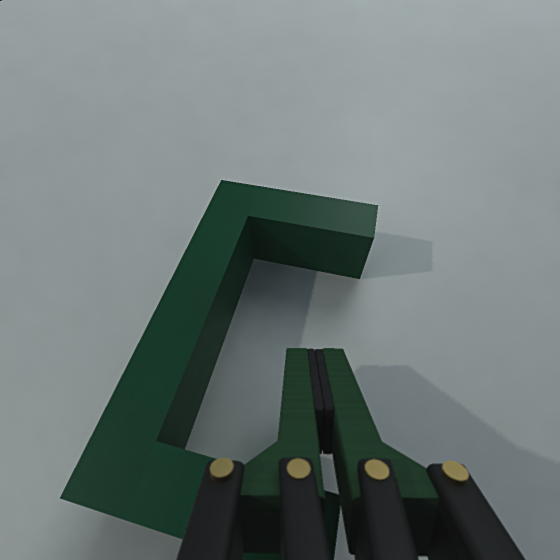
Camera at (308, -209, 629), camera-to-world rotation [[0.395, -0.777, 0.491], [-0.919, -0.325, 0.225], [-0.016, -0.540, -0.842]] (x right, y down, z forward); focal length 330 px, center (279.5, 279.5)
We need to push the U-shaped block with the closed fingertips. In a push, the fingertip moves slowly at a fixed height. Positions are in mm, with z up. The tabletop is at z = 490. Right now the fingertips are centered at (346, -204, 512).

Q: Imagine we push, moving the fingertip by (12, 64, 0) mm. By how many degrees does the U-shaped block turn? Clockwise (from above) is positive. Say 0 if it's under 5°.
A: 0
